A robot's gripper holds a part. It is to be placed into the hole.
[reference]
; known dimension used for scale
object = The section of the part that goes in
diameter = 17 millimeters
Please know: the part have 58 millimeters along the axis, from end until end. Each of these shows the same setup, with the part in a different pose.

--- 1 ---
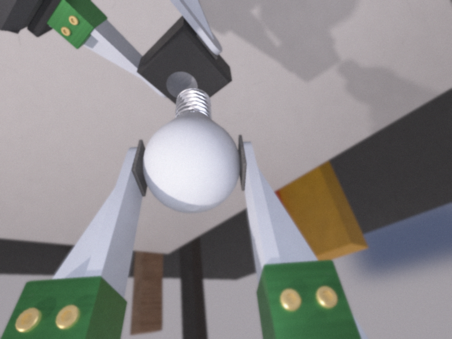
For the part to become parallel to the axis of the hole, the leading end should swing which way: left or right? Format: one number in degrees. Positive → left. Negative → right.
-1

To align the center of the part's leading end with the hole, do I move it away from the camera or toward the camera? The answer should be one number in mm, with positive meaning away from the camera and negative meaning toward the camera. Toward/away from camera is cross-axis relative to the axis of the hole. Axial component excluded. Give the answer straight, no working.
10.8
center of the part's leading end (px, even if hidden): [193, 101]
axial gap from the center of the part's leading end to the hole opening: 29.8 mm

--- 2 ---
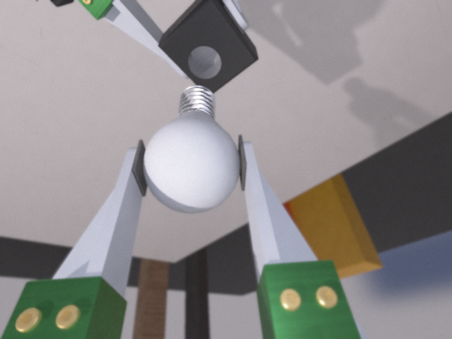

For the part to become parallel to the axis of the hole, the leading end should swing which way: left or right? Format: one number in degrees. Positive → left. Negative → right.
-1

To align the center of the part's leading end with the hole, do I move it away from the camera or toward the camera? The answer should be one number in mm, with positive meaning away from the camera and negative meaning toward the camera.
-4.1
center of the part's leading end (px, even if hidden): [198, 98]
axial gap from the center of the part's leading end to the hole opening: 29.7 mm

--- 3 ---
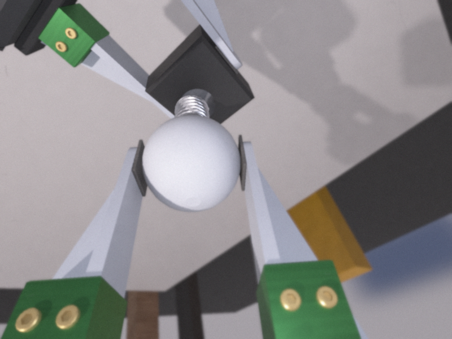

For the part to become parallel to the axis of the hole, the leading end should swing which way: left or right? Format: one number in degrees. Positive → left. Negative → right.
2

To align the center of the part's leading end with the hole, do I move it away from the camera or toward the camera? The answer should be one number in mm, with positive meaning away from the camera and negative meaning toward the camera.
-0.2
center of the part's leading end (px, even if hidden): [192, 109]
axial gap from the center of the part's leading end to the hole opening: 2.9 mm

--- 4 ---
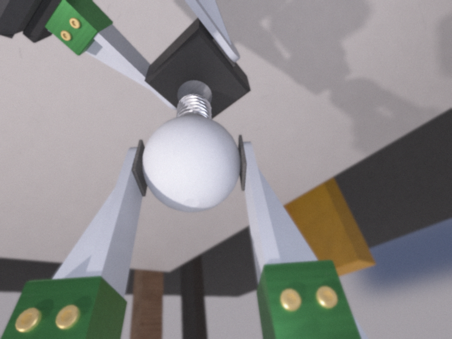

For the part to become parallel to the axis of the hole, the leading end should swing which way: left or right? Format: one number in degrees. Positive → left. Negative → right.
0

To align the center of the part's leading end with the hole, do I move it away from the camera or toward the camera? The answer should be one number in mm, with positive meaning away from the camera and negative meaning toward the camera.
0.0
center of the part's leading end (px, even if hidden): [194, 107]
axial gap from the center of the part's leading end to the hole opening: 10.7 mm

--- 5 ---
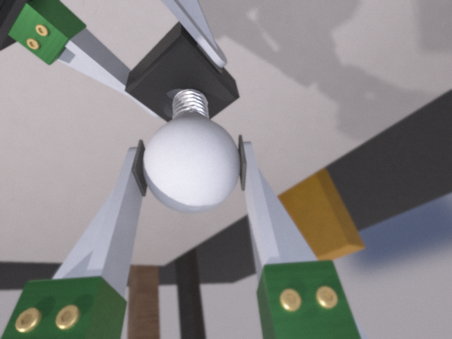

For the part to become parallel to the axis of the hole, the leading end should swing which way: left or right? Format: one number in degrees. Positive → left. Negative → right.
0

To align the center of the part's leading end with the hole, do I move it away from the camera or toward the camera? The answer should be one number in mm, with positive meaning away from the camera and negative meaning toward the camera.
2.1
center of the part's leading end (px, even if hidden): [190, 102]
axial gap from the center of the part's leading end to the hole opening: 0.6 mm

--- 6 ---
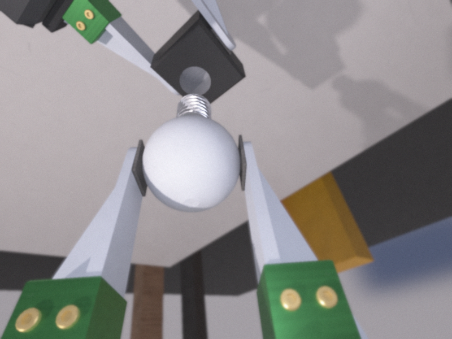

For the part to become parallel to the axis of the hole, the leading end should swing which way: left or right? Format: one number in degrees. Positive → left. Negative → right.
0

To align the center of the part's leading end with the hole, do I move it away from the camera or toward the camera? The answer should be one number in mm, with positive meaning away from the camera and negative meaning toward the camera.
1.8
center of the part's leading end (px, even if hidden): [194, 107]
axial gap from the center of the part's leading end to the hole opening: 29.8 mm

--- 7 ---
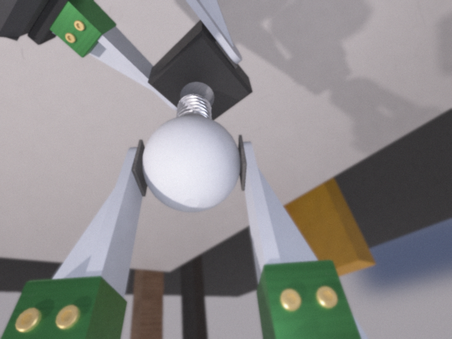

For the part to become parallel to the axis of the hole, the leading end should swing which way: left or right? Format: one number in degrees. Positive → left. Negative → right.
0

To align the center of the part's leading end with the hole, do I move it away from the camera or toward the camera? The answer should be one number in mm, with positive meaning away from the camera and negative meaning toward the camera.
1.1
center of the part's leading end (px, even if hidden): [194, 107]
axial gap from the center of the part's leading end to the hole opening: 11.3 mm

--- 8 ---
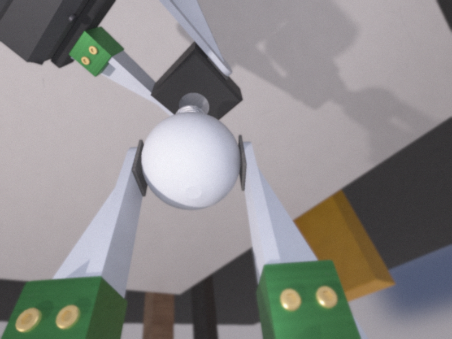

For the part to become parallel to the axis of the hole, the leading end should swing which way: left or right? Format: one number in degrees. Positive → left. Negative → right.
-3

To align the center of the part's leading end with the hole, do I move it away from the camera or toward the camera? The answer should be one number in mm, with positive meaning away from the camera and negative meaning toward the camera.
5.6
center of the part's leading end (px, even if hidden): [190, 119]
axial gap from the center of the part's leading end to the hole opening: 24.7 mm
